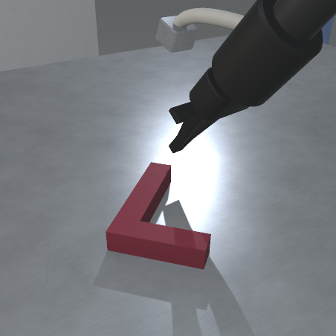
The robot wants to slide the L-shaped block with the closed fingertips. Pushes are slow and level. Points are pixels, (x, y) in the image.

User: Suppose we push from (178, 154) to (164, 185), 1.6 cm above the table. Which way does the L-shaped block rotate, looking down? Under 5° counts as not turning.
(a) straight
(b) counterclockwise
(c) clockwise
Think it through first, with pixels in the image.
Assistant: In the image, it goes mostly down.
The center of mass is at (151, 216).
The push's line passes through the center of mass.
Pushing down, through the center of mass, slides it with almost no turn.
Answer: a
